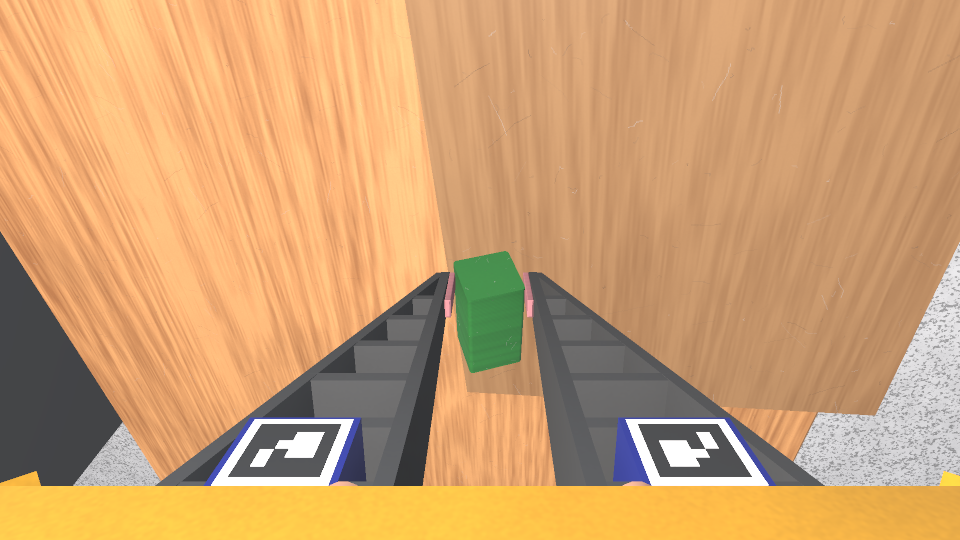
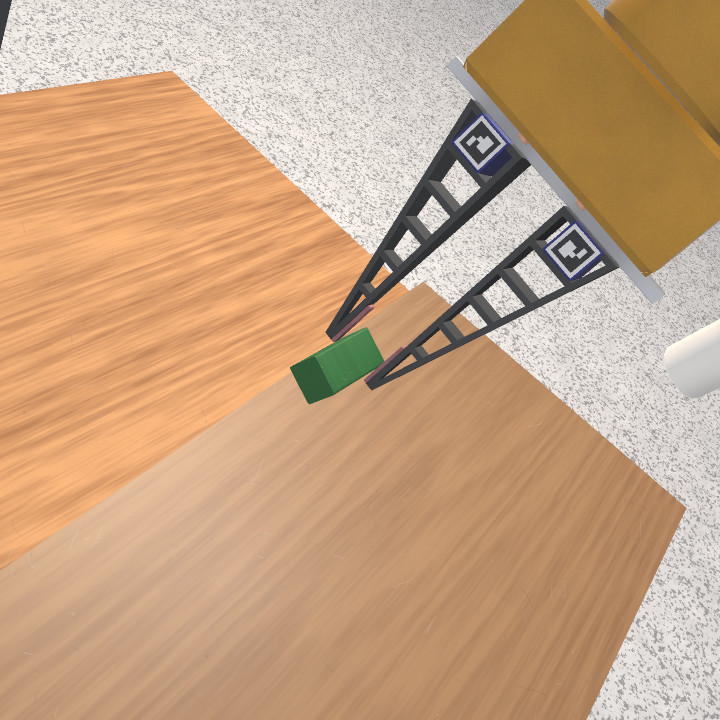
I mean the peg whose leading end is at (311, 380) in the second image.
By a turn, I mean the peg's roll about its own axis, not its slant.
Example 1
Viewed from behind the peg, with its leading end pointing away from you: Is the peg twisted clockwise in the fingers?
no

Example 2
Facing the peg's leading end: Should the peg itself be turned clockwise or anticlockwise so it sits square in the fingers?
anticlockwise

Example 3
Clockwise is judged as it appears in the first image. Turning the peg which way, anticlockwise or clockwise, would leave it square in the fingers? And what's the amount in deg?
clockwise, 17°
